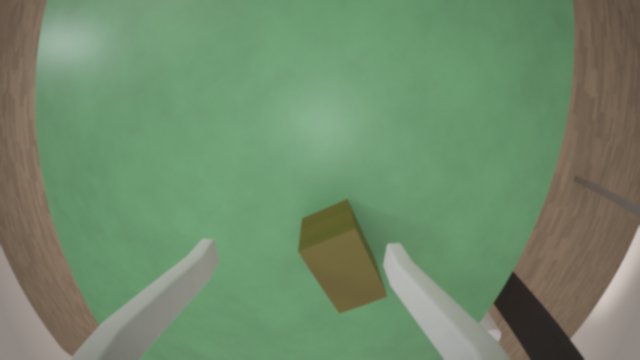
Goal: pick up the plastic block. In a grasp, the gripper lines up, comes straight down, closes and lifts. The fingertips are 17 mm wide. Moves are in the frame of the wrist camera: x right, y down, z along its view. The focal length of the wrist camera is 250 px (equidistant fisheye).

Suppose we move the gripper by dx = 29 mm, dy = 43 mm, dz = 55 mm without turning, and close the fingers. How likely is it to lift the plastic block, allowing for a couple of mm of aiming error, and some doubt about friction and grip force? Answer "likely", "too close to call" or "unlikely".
unlikely

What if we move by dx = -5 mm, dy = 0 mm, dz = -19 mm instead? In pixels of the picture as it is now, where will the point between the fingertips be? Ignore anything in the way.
(286, 266)

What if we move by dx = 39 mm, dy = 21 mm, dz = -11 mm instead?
(368, 296)
